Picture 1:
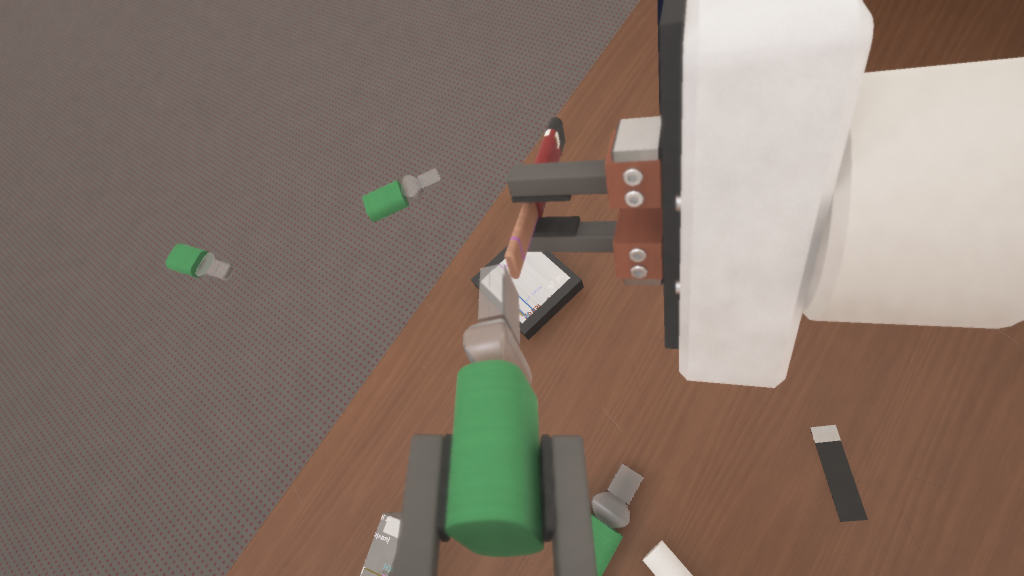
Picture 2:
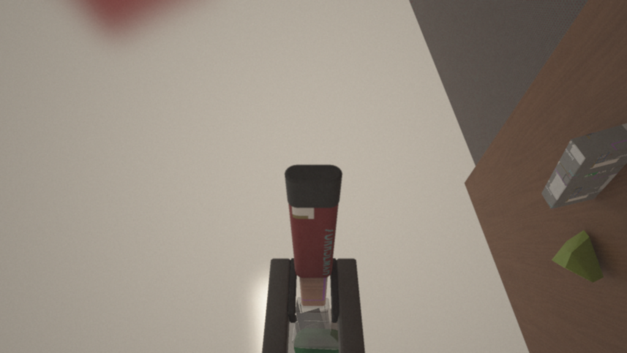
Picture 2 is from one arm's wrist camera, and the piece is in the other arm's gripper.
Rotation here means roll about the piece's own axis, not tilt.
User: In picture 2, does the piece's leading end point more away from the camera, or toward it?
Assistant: Toward
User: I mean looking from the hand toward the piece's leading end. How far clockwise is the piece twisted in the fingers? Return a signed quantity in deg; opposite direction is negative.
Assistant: -19
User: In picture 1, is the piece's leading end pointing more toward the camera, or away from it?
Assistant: Away
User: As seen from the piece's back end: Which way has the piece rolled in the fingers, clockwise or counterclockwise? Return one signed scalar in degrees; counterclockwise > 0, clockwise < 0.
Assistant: 19
